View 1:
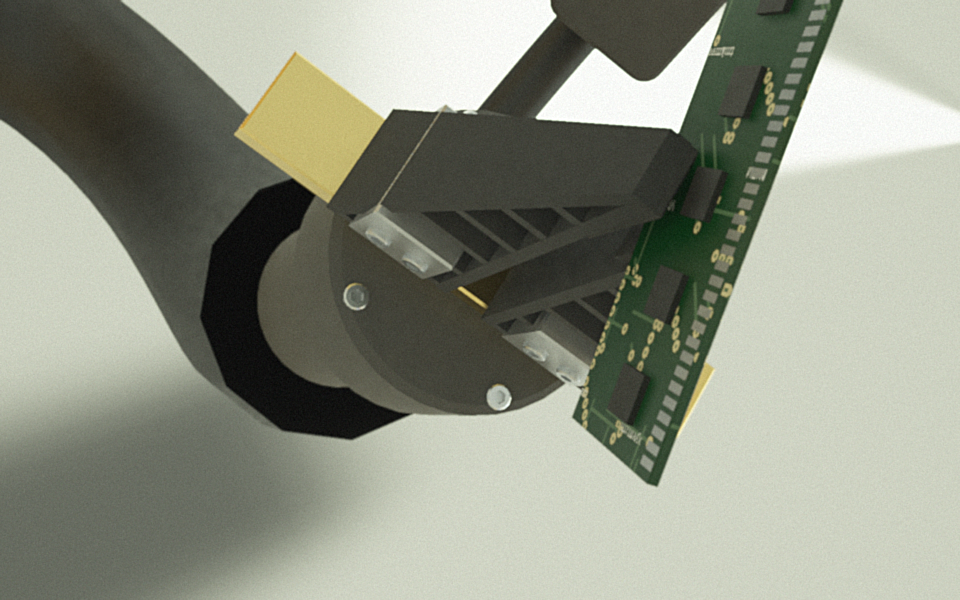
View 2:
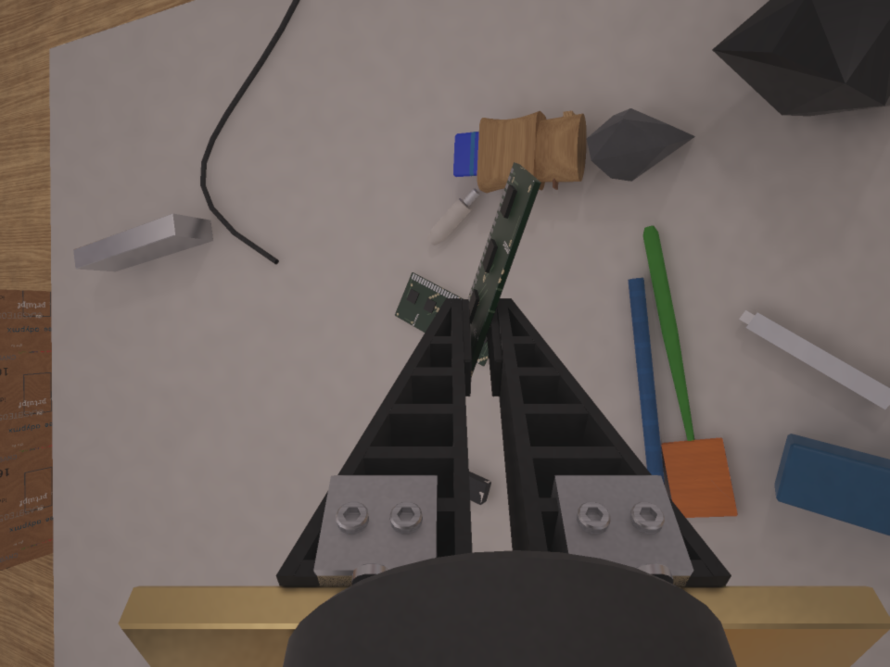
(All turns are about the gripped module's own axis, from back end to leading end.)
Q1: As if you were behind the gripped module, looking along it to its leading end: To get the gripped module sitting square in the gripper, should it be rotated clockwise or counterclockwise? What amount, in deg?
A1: counterclockwise, 17 deg
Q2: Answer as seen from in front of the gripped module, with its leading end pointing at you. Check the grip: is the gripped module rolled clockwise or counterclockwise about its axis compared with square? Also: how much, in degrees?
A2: counterclockwise, 17 deg
